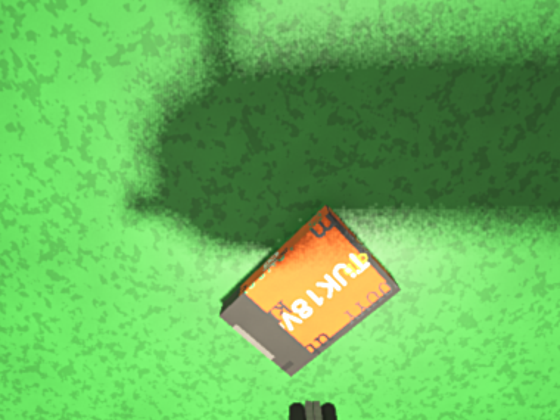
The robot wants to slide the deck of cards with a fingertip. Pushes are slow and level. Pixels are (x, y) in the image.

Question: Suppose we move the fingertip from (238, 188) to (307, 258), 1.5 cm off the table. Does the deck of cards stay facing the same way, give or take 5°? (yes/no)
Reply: no
